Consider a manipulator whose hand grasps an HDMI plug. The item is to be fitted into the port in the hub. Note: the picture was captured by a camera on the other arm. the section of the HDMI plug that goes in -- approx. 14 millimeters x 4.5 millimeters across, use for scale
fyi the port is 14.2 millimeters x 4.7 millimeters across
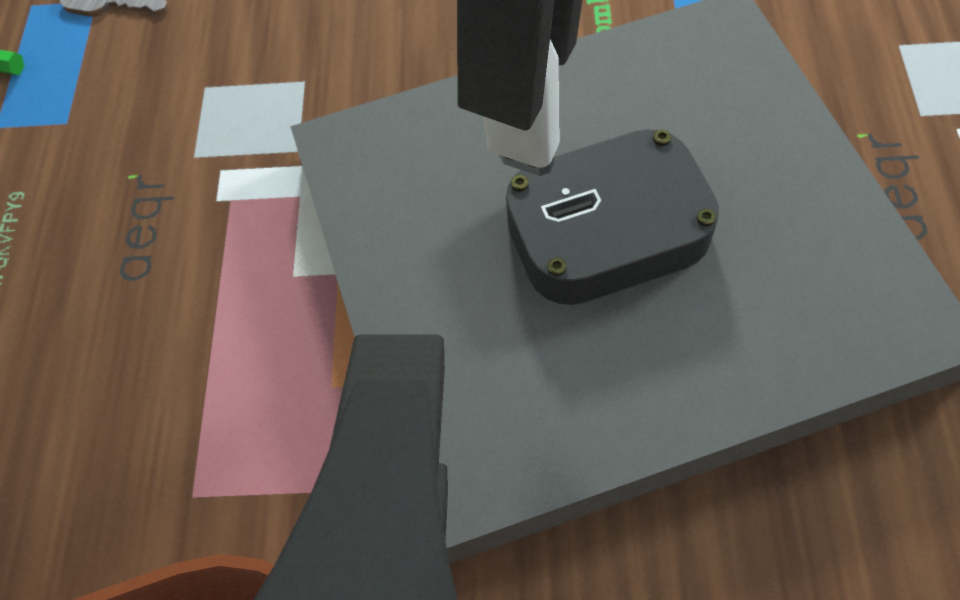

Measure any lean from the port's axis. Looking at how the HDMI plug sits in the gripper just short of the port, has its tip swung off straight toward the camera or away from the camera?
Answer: Its tip has swung 6° away from the camera.
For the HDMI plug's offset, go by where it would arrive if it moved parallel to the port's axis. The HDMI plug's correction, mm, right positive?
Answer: 12.4 mm
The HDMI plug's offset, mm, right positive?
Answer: -12.4 mm
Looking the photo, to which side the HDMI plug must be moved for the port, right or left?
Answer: Right
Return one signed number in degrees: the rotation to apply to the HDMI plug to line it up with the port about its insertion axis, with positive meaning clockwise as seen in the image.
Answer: -43
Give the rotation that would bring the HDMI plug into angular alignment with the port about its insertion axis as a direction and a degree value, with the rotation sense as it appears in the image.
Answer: anticlockwise 43 deg
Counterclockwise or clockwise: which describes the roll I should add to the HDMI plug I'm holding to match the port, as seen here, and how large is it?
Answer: Counterclockwise, 43°.
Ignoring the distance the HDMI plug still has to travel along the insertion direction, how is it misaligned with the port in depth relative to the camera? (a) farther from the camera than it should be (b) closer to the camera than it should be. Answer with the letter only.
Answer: b
